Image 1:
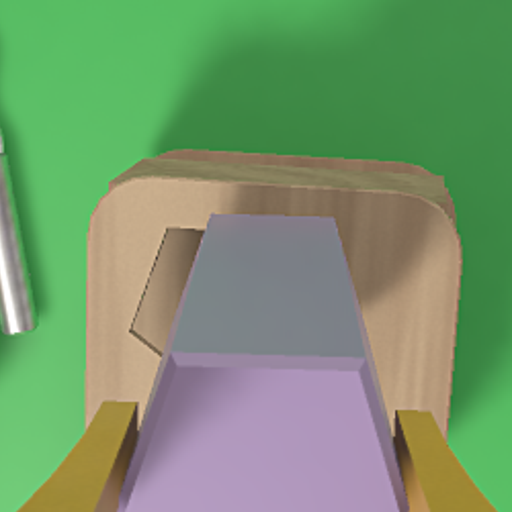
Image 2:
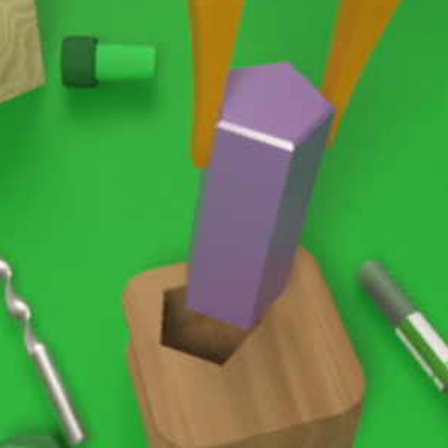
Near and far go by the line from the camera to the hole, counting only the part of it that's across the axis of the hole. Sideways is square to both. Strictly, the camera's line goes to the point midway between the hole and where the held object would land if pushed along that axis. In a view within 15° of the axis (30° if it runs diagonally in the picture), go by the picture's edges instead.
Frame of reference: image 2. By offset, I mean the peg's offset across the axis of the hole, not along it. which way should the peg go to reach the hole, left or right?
left
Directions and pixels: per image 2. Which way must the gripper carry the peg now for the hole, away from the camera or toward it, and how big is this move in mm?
Toward the camera, 8.1 mm.
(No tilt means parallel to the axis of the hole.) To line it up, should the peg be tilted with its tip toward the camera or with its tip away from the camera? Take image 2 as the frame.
Tilt it 2.3° with its tip away from the camera.
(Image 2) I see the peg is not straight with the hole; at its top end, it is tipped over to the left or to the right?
It is tipped to the right.
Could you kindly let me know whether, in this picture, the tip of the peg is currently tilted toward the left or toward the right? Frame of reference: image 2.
The tip is tilted toward the left.
